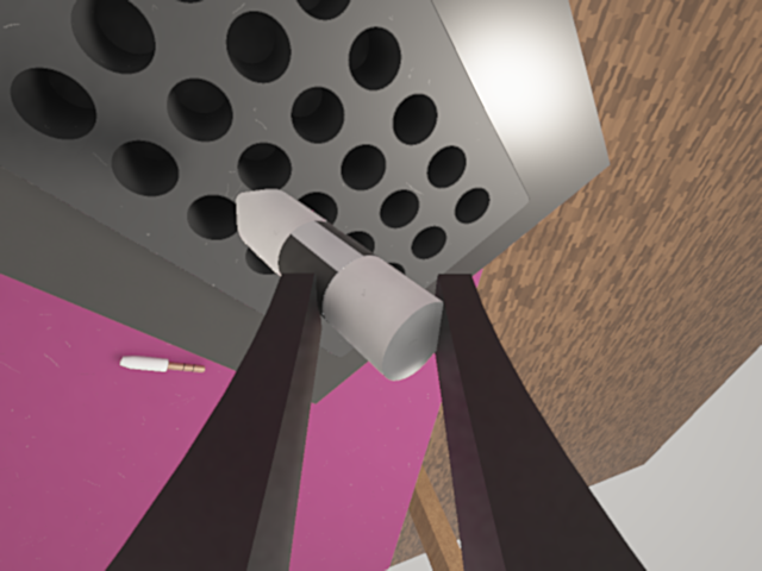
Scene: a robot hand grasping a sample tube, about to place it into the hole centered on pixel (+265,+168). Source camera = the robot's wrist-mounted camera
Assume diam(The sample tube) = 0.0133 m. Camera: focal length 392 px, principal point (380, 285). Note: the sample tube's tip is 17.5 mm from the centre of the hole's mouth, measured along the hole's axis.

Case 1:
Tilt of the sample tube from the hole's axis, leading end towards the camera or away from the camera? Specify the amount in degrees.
towards, 1 degree
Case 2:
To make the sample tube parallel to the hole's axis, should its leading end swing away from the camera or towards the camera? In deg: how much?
away, 1 degree
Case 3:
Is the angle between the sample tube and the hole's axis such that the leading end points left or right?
left
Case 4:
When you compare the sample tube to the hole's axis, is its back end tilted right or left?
right
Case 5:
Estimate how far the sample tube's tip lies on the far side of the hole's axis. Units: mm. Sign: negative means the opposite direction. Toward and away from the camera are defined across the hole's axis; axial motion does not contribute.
-1.1
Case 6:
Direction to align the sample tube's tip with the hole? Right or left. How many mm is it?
right, 6.8 mm
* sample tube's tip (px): (243, 199)
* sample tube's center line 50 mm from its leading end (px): (390, 319)
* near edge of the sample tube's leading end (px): (241, 193)
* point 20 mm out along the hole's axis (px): (276, 202)
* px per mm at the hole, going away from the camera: 3.7
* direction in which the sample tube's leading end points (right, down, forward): [-0.64, -0.49, 0.59]
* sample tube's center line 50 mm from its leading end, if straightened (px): (277, 365)
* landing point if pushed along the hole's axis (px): (237, 169)
